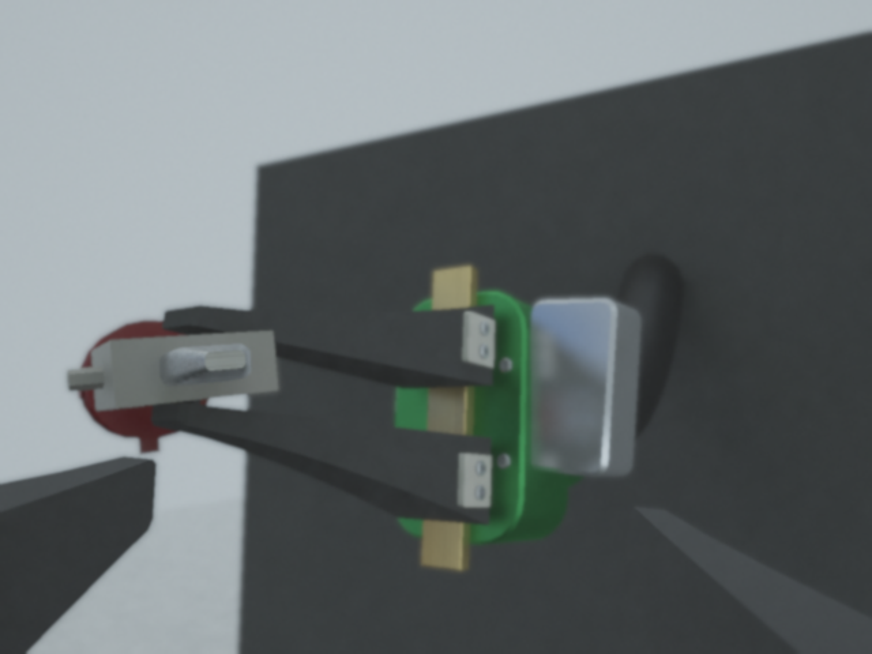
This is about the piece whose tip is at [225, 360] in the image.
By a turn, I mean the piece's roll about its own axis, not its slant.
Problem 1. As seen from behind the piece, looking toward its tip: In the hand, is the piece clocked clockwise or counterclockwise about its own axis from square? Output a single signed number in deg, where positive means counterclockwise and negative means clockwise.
-11
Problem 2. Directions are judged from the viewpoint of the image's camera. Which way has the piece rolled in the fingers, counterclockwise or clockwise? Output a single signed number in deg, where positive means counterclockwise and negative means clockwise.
+11
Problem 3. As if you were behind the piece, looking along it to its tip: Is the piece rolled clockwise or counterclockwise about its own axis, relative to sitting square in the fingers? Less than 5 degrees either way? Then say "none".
Clockwise
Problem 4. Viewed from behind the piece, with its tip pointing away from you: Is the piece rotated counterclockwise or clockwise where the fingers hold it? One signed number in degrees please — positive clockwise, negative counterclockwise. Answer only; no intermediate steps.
+11
